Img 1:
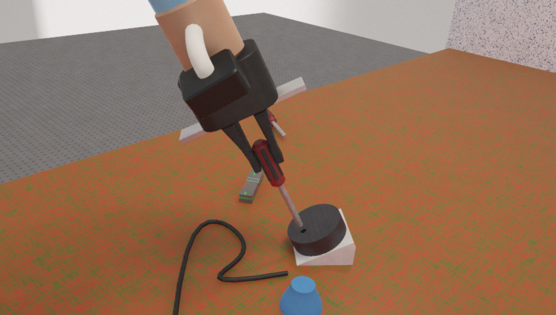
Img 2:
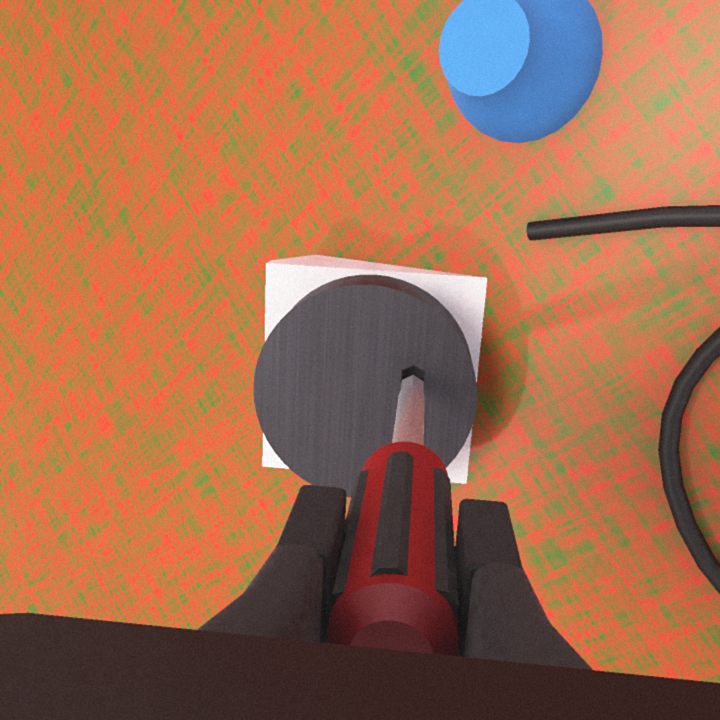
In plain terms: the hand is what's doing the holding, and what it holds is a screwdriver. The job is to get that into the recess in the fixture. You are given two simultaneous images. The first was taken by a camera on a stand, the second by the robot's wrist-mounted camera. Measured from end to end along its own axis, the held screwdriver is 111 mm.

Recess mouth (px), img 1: (303, 230)
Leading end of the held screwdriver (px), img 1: (300, 225)
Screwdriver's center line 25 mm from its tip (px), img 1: (291, 208)
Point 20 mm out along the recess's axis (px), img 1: (296, 217)
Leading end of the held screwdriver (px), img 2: (412, 386)
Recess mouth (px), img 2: (412, 378)
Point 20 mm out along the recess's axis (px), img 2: (411, 400)
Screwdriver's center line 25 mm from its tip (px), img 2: (409, 417)
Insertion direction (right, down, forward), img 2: [0.09, -0.27, 0.96]
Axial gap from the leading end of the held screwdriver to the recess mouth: 7.6 mm
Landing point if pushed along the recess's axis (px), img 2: (413, 378)
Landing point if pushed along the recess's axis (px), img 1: (303, 230)
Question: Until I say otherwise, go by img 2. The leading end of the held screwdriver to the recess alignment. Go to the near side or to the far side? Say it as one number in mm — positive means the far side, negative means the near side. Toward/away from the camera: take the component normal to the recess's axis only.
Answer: -0.1
